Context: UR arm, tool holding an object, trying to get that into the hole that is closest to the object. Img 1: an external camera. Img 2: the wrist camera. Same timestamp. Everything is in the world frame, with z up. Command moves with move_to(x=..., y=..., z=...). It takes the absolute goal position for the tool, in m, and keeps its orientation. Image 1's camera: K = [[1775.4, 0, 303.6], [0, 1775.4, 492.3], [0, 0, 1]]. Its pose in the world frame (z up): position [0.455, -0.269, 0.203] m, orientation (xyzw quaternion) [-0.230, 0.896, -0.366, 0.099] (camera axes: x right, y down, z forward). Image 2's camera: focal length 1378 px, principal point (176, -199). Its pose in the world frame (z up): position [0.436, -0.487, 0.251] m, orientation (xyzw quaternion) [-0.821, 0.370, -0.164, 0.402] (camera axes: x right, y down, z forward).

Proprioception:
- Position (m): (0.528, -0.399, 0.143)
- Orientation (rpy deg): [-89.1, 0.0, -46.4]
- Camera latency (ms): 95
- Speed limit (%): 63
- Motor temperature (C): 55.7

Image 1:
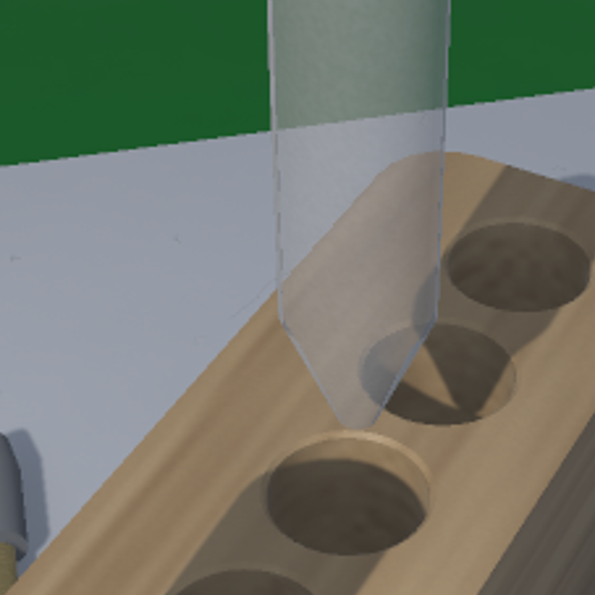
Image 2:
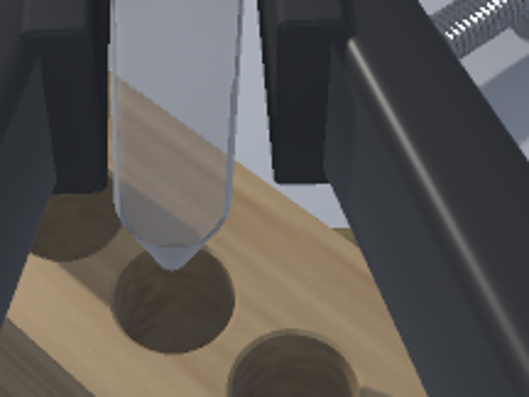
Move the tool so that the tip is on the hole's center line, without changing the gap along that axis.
move_to(x=0.529, y=-0.398, z=0.143)
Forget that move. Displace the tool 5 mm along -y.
move_to(x=0.528, y=-0.404, z=0.143)
